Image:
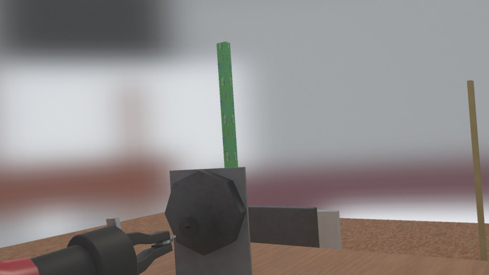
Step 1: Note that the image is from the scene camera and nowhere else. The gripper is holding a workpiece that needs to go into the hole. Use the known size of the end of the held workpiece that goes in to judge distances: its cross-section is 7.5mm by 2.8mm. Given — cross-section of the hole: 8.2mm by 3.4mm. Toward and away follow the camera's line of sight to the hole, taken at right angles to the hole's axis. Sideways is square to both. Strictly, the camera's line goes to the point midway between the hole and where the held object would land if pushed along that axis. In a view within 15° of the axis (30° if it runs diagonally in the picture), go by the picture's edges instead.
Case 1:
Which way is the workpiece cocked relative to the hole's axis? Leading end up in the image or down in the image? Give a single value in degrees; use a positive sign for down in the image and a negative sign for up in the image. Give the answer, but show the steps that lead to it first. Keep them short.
Leading end at [175, 236]
30 mm back along its center line: [164, 241]
If it were straight, that would be at [163, 240]
The difference has a component of 0.8 px down in the image
At about 0.77 px/mm, that's 0.8 / 0.77 = 1.0 mm
Its back end leans asin(1.0 / 30) = 2° that way, so its leading end points up in the image
Answer: -2
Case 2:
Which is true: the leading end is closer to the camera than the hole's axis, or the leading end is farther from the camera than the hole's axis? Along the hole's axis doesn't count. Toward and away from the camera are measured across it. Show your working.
Leading end at [175, 236], hole at [187, 227]
Gap along the axis ≈ 34.5 mm
Pushed straight in, it lands at [187, 231]
Its miss has a component of 1.7 px farther from the camera
Scale that way ≈ 0.6 px/mm
Offset = 1.7 / 0.6 = 2.8 mm
Answer: Farther
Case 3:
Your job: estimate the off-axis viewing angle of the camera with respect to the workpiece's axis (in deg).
31
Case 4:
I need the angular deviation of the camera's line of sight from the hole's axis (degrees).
31
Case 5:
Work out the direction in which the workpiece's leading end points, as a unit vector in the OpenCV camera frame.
[0.34, -0.03, 0.94]
